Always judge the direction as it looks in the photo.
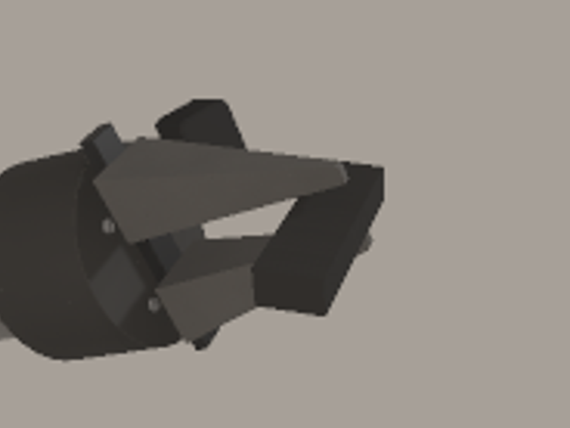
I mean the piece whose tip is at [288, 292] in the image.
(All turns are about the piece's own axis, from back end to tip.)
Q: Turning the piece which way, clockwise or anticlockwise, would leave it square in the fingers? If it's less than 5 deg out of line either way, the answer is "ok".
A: anticlockwise
